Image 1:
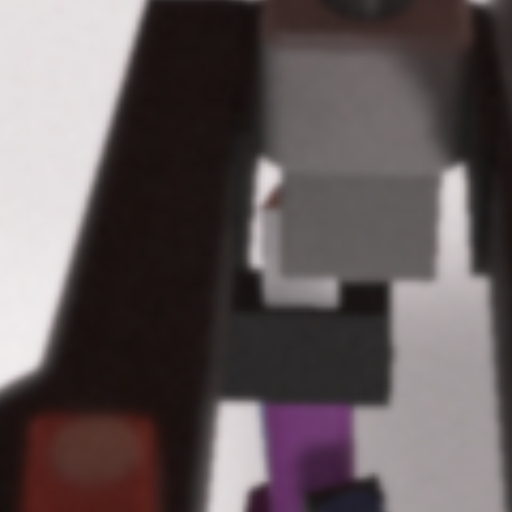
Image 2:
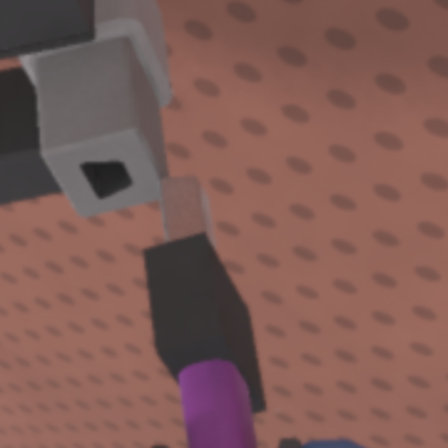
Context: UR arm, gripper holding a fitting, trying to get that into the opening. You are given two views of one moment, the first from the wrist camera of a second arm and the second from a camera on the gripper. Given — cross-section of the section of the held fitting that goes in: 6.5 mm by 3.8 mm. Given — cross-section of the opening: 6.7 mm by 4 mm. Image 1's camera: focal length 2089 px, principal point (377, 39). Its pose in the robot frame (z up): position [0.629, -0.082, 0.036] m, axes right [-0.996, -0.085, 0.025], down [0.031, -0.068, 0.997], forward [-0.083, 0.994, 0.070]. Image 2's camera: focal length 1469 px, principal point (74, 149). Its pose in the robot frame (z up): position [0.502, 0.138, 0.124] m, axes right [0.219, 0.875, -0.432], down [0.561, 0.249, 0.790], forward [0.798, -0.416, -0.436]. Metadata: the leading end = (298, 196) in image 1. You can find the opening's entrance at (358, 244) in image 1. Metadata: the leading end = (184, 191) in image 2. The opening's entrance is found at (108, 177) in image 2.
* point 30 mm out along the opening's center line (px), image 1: (349, 505)
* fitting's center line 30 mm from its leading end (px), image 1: (311, 450)
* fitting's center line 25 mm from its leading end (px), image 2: (219, 421)
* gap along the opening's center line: 0.2 mm
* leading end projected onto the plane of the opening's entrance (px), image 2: (184, 189)
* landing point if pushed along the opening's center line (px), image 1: (298, 193)
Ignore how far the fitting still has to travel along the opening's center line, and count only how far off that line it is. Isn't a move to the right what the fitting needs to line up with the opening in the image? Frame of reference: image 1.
Yes
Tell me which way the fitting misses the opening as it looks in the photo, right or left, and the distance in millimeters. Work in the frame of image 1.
Left, 5.0 millimeters
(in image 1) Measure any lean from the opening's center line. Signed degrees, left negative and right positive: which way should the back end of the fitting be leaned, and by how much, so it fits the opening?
-3°
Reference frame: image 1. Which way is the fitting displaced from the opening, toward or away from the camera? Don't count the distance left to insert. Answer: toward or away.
away
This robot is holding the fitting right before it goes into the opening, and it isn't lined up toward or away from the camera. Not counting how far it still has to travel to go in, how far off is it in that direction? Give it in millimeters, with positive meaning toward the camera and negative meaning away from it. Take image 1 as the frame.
-6.3 mm
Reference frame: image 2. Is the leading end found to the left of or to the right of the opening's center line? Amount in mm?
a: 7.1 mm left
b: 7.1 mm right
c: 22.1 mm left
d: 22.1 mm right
b
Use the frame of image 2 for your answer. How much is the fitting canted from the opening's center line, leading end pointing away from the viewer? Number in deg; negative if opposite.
3
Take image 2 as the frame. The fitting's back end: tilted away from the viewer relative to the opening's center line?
no
